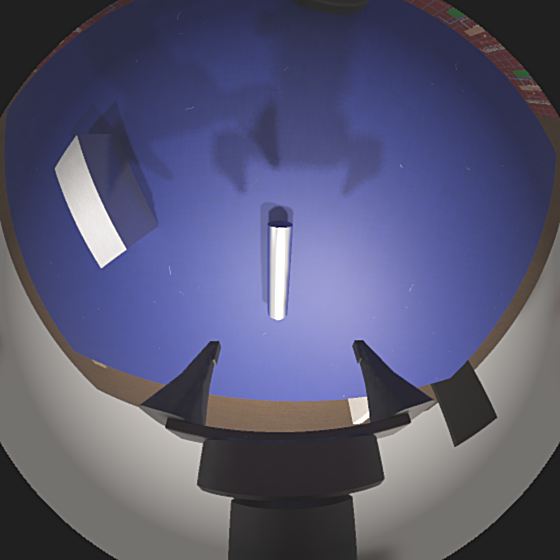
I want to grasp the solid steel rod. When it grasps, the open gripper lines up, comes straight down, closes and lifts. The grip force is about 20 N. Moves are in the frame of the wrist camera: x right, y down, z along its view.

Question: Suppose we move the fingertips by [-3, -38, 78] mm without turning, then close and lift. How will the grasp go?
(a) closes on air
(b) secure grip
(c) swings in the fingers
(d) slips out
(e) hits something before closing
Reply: a

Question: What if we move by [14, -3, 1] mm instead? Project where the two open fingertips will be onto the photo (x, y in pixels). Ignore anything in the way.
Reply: [241, 339] and [370, 336]

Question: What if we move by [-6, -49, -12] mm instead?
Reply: [203, 266] and [353, 266]
